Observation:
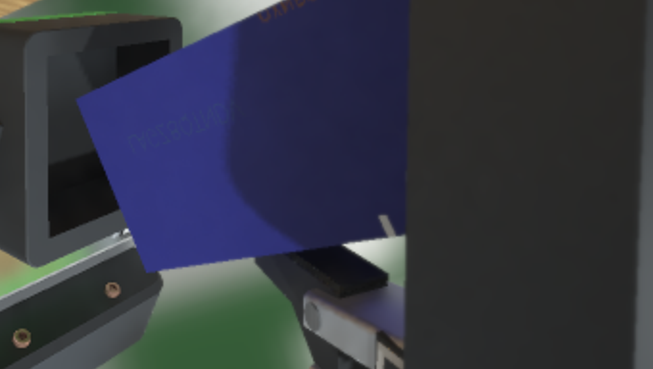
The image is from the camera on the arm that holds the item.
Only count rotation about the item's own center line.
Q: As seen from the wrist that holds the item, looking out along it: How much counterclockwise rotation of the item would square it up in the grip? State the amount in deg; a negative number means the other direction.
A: -8.4
